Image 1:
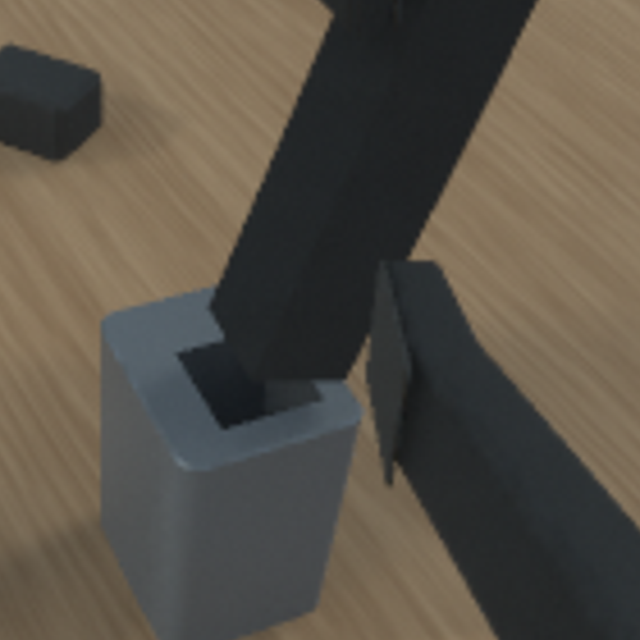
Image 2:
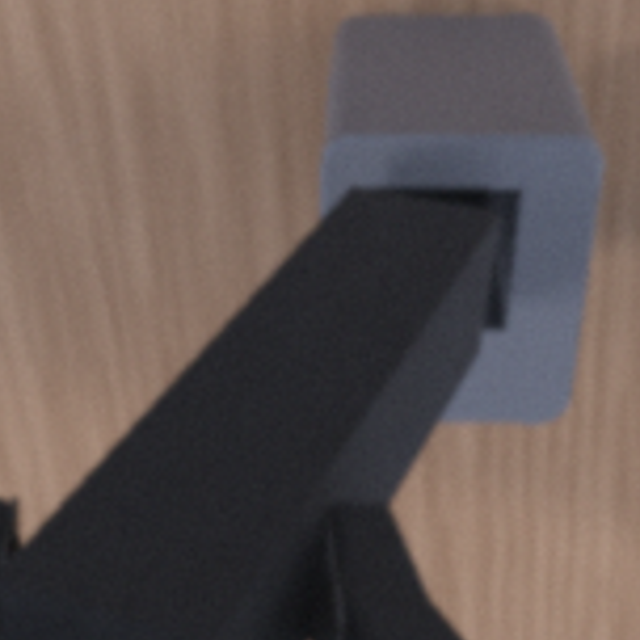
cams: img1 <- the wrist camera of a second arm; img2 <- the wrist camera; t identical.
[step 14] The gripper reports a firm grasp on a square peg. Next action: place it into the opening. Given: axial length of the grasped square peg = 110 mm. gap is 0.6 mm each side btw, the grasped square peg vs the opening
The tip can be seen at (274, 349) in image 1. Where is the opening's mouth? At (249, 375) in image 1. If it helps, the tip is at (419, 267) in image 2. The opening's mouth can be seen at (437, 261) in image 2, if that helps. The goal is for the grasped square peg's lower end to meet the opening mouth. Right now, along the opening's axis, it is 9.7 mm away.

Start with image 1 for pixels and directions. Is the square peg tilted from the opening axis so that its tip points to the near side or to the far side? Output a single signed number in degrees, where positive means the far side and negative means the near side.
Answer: -10
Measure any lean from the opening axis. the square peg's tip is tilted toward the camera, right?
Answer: yes
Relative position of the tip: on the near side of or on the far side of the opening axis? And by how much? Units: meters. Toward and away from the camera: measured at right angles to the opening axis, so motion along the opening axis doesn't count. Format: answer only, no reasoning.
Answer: 0.0009 m to the near side
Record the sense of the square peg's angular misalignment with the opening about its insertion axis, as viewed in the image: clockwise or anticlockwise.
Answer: clockwise
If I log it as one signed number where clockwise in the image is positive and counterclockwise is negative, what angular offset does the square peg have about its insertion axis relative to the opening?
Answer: 3°
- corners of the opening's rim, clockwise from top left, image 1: (174, 352), (274, 326), (325, 399), (222, 430)
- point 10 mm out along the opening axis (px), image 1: (253, 342)
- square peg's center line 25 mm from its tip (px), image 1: (319, 252)
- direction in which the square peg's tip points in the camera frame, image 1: [-0.33, 0.77, 0.54]
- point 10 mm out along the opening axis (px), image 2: (439, 287)
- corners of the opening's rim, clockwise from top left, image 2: (364, 187), (521, 188), (506, 331), (359, 328)
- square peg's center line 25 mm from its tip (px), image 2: (368, 336)
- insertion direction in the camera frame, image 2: [0.10, -0.59, 0.80]
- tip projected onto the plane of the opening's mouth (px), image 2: (417, 242)
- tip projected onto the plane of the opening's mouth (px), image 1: (269, 381)
